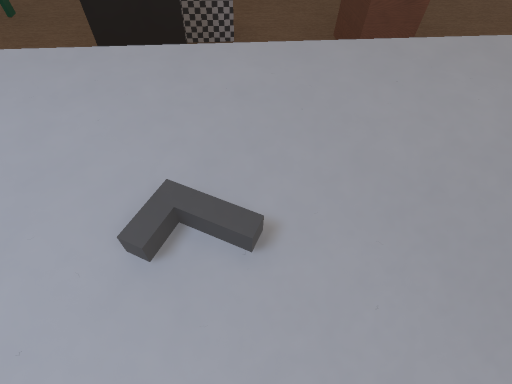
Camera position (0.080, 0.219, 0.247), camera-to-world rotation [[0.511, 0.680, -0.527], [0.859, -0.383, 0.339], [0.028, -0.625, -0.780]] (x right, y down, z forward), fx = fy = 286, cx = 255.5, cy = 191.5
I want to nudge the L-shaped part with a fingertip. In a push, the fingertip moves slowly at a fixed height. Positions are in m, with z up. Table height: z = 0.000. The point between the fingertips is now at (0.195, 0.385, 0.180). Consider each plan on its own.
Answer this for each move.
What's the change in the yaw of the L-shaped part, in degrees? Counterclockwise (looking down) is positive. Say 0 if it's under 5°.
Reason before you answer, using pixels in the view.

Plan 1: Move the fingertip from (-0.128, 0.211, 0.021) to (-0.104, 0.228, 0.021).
Center of mass: (190, 218)
Path: (134, 195) to (160, 205)
Looking along the push, its line passes 0.003 m right of the center of mass.
That leaves almost no lever to turn it.
Answer: 0

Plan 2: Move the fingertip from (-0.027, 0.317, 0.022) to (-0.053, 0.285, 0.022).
Center of mass: (190, 218)
Path: (280, 225) to (237, 219)
Looking along the push, its line passes 0.001 m right of the center of mass.
That leaves almost no lever to turn it.
Answer: 0

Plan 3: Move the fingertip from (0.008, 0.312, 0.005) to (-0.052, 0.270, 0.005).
Center of mass: (190, 218)
Path: (296, 265) to (224, 235)
The line of the push goes through the center of mass.
That leaves almost no lever to turn it.
Answer: 0

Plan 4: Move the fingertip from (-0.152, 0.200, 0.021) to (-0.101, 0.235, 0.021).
Center of mass: (190, 218)
Path: (117, 182) to (168, 204)
The line of the push goes through the center of mass.
That leaves almost no lever to turn it.
Answer: 0

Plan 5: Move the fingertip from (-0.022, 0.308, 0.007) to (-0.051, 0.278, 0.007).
Center of mass: (190, 218)
Path: (274, 241) to (232, 232)
The line of the push goes through the center of mass.
That leaves almost no lever to turn it.
Answer: 0
